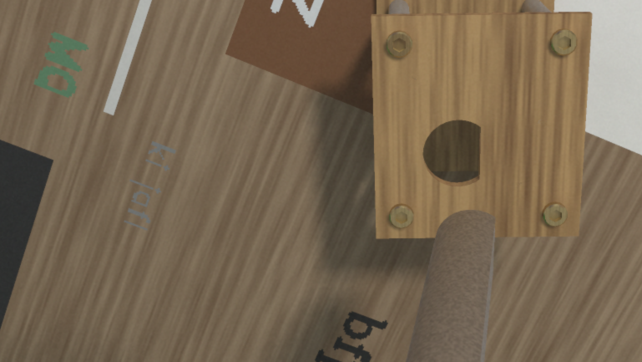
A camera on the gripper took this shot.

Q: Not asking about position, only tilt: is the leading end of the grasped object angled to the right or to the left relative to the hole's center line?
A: Right
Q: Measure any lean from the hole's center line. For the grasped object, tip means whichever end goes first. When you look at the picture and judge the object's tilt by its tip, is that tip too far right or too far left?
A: The tip is too far right.
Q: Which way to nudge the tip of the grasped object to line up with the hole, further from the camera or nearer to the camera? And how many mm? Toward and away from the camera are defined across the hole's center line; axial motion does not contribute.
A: 4.3 mm nearer
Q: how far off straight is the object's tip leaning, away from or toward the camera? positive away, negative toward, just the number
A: -2°
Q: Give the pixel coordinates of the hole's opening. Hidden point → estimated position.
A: [458, 153]
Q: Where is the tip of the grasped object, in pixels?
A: [473, 241]
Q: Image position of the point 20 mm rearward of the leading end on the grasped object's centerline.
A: [463, 306]
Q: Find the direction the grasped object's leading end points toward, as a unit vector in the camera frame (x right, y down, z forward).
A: [0.16, -0.37, 0.91]
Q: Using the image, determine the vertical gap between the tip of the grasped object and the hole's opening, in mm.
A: 32.9
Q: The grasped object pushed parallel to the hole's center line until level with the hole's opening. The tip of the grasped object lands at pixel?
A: [459, 173]
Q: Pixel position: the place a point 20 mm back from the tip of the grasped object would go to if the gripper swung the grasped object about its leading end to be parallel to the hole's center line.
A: [484, 299]
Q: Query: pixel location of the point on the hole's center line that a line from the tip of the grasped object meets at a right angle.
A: [471, 218]
